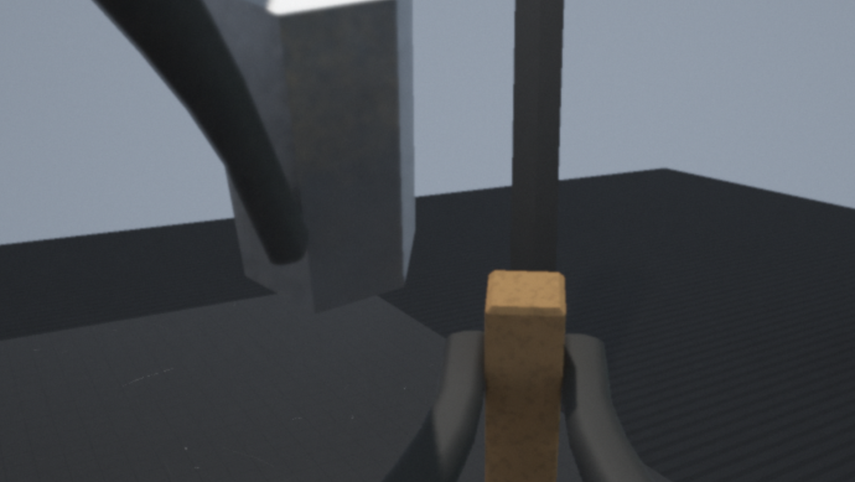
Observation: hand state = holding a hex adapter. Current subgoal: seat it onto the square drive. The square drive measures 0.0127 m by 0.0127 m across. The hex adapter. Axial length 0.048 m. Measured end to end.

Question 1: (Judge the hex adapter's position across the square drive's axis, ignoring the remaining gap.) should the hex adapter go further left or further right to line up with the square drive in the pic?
further right

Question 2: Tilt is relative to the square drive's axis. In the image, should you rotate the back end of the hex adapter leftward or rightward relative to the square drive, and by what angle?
Leftward, 2°

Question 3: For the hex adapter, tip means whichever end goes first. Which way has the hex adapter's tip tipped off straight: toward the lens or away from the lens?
Away from the lens, by 12°.

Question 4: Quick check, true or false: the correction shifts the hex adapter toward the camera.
True

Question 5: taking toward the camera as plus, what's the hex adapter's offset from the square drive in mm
-5.2 mm

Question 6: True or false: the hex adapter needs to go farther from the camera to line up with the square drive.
False
